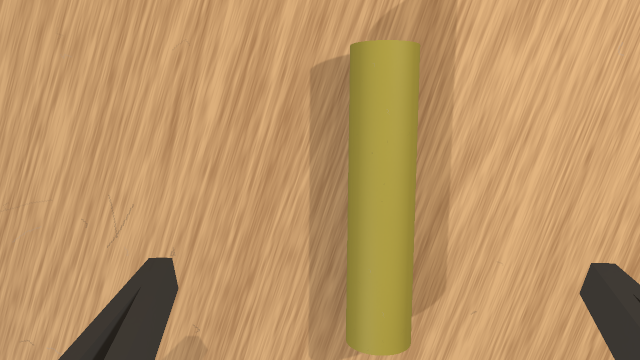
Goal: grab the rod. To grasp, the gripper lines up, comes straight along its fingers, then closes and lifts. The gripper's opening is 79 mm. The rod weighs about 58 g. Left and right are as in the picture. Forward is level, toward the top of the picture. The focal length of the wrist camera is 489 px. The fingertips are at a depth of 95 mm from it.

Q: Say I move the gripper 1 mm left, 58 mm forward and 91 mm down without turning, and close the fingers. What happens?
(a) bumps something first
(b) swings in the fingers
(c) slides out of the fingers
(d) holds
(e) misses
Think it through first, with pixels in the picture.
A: Open fingertips: [244, 42] and [462, 43]
Their height above the table: 22 mm
Way in: clear.
The fingers overlap it by 6 mm from their tips.
They meet a corner or a slope.
That's too steep for friction to hold.
Answer: c
